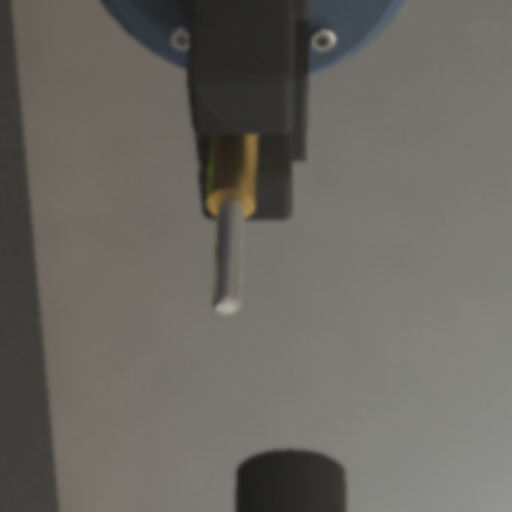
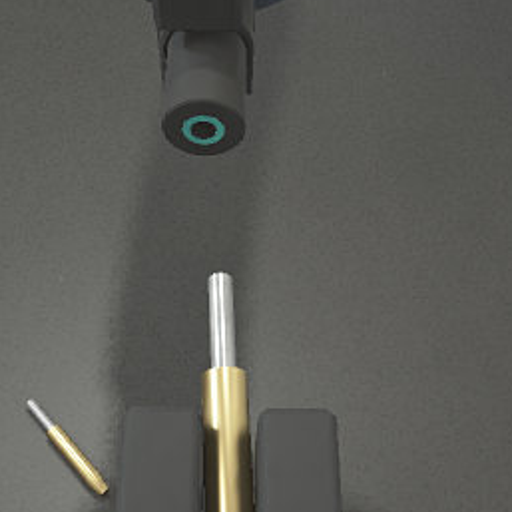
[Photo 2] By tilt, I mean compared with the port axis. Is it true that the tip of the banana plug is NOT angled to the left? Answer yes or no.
no
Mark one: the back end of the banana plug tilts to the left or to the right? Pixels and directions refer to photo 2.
right
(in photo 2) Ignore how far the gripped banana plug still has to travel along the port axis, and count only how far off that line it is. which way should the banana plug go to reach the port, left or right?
left
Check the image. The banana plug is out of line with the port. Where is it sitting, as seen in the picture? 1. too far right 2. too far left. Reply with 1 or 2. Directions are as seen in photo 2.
1
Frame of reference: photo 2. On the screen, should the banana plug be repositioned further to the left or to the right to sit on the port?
It should be repositioned further to the left.
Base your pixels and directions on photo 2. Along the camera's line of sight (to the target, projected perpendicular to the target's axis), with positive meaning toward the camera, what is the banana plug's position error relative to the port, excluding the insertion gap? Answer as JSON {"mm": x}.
{"mm": -9.5}
